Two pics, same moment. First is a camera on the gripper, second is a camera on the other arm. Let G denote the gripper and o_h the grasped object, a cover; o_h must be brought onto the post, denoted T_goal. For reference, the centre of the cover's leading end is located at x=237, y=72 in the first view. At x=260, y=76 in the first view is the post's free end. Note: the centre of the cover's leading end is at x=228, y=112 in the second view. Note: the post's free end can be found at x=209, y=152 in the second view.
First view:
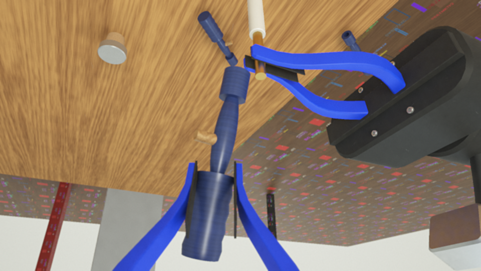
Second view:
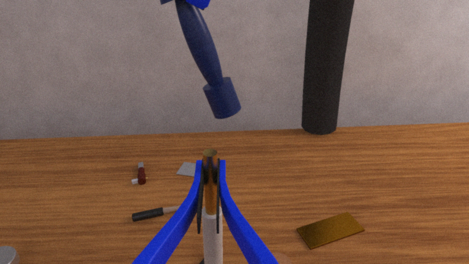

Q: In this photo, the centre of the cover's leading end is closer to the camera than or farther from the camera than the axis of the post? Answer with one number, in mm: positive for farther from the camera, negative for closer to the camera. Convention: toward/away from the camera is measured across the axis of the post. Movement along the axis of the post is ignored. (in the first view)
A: -17.8
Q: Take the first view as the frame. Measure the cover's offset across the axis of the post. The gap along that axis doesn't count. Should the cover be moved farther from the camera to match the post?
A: Yes
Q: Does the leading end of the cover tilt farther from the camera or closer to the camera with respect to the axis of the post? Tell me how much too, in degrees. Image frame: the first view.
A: 16.3° closer
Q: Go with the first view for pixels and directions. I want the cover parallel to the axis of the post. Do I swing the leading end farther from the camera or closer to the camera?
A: Farther
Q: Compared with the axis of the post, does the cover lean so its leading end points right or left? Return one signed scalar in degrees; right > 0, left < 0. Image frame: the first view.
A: 12.9
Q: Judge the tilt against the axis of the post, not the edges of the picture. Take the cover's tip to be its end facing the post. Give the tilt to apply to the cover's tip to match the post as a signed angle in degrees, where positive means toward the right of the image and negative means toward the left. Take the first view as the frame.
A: -12.9°
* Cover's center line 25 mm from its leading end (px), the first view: x=229, y=113
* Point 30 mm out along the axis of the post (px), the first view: x=263, y=115
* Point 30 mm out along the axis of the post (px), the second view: x=208, y=95
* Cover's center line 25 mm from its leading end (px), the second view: x=210, y=67
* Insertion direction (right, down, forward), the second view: [-0.01, 0.87, 0.49]
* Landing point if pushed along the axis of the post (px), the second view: x=227, y=131
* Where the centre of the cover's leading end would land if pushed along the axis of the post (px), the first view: x=237, y=57
